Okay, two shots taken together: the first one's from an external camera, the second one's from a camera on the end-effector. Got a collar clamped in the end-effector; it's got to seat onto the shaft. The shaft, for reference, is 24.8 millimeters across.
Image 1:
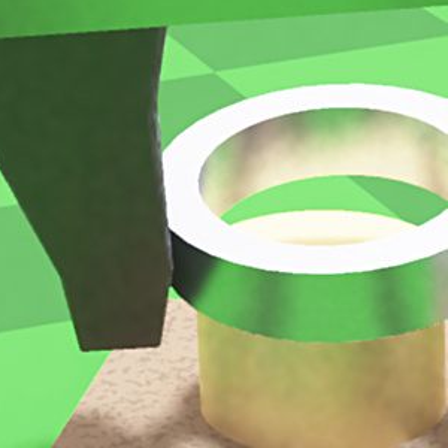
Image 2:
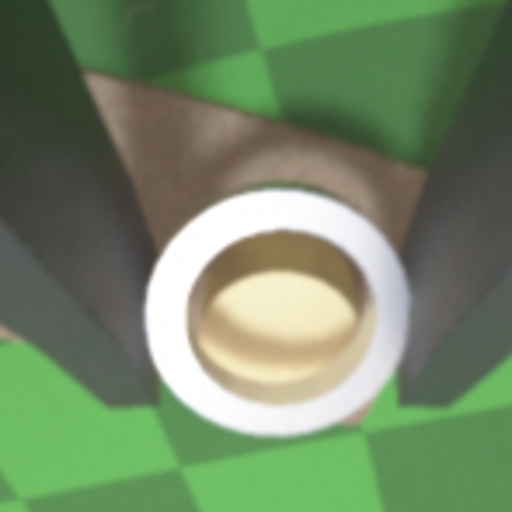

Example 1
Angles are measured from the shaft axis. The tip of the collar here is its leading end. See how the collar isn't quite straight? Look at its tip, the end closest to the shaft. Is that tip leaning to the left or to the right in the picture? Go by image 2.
Left

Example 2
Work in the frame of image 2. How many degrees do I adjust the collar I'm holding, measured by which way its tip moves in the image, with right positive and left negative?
3°

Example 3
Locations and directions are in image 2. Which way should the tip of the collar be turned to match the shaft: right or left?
Right

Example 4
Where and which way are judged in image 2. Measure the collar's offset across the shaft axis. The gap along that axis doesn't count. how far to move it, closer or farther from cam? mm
farther, 11.3 mm

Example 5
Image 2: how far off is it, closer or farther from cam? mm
closer, 11.3 mm

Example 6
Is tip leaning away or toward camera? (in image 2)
away

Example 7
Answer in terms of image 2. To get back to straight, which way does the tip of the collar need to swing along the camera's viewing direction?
Toward the camera
